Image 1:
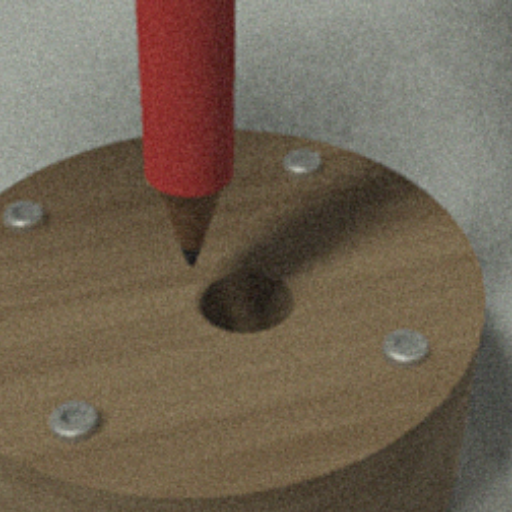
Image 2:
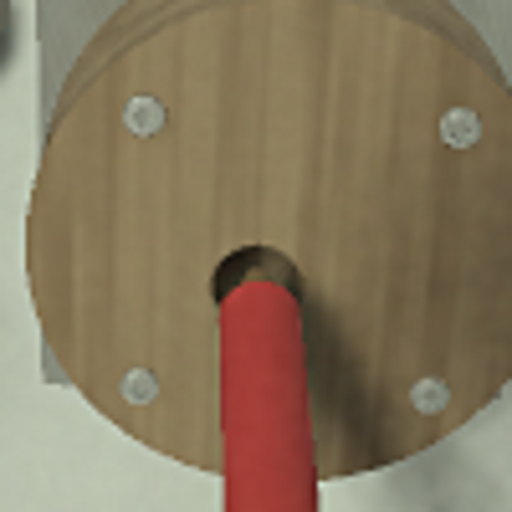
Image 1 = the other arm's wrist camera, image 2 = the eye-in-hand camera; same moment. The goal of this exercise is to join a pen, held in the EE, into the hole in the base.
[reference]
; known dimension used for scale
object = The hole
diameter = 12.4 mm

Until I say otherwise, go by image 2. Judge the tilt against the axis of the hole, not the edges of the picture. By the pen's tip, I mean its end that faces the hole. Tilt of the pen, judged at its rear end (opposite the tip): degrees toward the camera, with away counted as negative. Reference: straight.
-4°
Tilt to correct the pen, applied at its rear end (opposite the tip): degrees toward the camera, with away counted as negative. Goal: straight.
4°
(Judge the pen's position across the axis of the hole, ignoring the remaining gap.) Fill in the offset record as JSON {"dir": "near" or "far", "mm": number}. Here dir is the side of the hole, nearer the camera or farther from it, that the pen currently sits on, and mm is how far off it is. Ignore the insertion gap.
{"dir": "near", "mm": 7.0}
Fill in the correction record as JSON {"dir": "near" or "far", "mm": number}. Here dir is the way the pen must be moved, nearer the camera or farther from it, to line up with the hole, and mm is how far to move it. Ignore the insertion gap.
{"dir": "far", "mm": 7.0}
